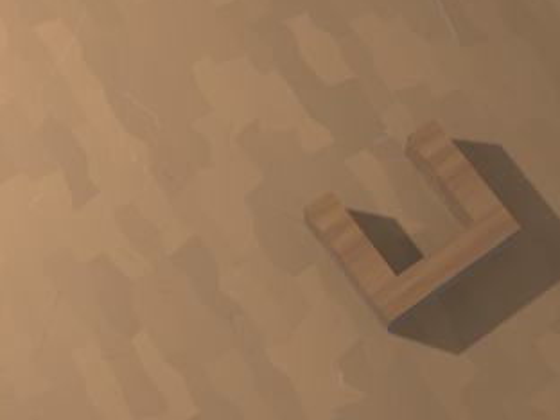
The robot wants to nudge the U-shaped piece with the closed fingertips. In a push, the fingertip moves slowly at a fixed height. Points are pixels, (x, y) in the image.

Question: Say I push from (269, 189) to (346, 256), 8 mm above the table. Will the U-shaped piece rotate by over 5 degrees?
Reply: Yes
